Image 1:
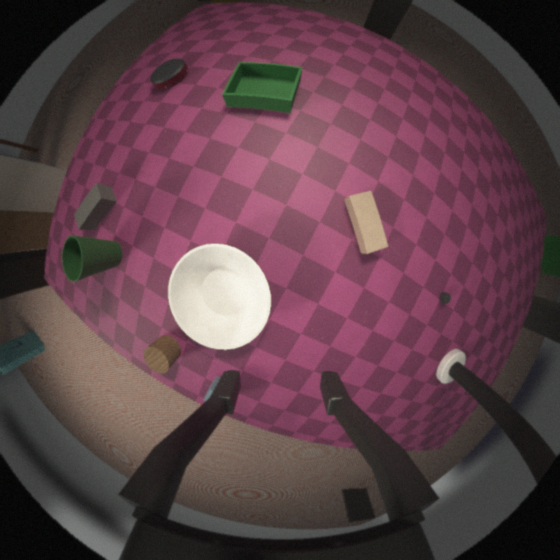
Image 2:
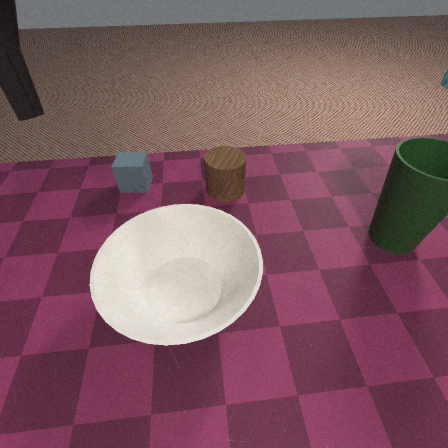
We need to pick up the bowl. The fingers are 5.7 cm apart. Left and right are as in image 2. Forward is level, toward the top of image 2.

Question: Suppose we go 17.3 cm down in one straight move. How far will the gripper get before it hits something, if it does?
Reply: About 15.8 cm
